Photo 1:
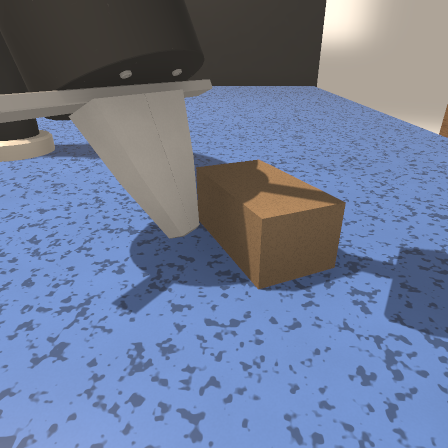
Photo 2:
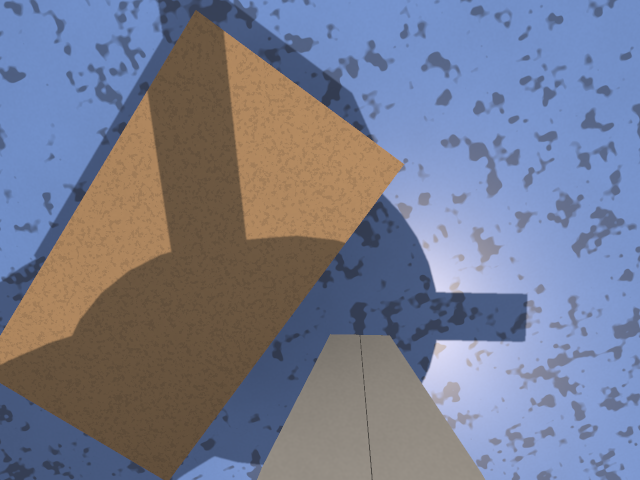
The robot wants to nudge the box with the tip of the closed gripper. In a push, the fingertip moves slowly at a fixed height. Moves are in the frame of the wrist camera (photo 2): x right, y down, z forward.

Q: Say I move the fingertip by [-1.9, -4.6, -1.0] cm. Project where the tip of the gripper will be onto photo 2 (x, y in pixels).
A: [281, 163]

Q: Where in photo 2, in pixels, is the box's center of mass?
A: [204, 250]

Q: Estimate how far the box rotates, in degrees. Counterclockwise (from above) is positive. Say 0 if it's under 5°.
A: 26

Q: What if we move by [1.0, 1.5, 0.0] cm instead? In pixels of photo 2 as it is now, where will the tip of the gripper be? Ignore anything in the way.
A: [396, 402]

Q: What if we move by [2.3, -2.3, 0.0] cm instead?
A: [444, 257]
